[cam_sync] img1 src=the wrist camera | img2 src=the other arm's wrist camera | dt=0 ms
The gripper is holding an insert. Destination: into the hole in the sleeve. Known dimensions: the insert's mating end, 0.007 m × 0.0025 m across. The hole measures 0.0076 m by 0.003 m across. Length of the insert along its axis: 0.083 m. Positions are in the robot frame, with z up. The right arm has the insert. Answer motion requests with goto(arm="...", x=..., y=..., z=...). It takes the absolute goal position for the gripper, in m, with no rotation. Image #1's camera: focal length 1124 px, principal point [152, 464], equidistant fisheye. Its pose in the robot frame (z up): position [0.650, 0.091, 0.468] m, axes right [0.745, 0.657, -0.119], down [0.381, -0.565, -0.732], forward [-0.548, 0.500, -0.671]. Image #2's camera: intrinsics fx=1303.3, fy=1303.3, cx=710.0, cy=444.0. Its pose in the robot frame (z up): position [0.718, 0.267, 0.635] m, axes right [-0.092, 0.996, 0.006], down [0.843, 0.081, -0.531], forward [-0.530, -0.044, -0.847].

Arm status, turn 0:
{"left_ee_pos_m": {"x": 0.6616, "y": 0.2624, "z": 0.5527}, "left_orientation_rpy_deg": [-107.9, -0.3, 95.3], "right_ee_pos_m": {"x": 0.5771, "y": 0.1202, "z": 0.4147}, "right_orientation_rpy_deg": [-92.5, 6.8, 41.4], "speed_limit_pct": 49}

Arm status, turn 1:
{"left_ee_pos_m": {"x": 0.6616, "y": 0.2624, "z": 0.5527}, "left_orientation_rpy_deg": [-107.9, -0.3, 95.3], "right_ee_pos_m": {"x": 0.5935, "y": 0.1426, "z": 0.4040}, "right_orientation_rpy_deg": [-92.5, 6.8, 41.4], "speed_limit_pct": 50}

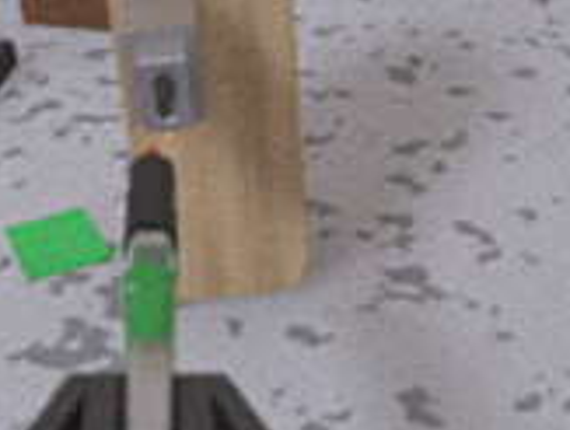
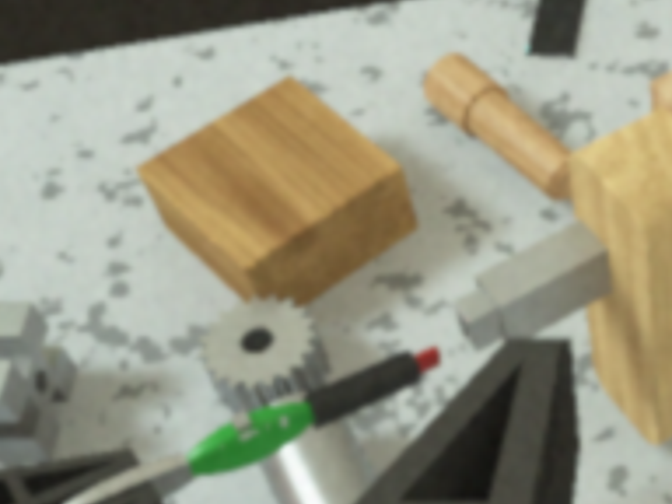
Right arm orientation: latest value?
[-92.5, 6.8, 41.4]

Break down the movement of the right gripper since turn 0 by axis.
{"x": 0.0164, "y": 0.0224, "z": -0.0107}
